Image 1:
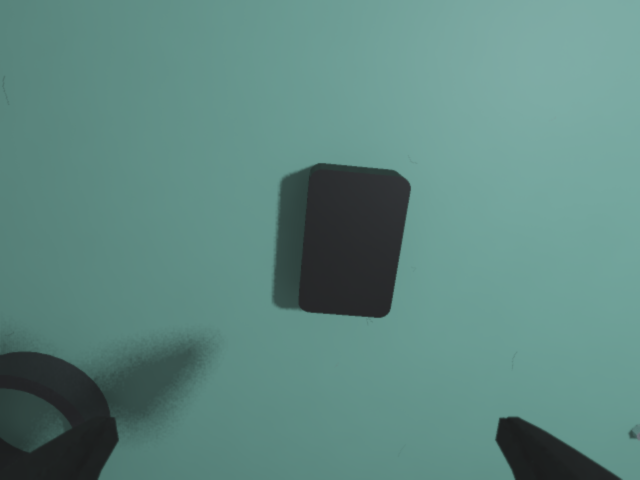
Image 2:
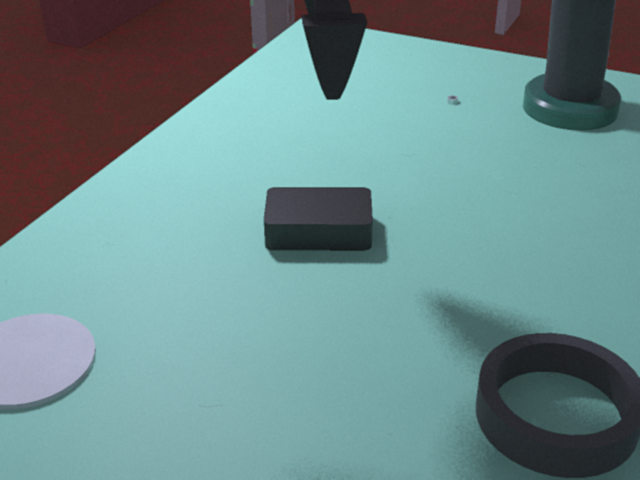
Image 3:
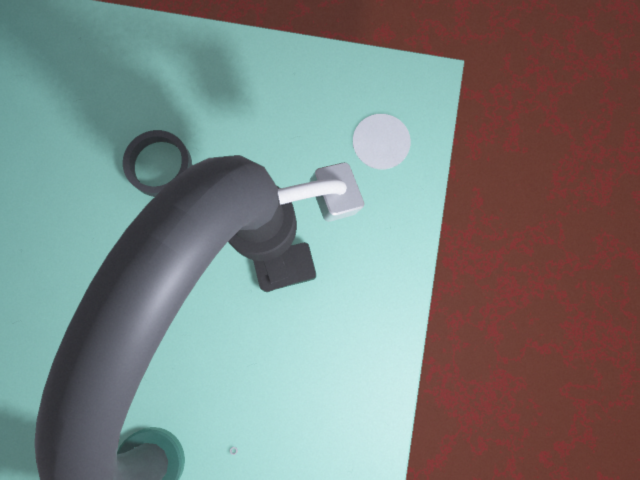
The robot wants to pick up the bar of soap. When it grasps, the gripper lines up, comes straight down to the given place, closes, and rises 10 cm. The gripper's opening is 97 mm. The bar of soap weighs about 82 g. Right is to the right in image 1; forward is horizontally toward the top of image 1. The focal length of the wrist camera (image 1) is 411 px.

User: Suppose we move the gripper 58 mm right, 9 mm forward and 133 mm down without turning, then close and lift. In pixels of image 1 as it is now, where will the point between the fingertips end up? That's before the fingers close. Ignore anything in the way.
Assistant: [413, 235]

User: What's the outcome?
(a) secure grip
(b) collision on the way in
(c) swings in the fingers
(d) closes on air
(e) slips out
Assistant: b
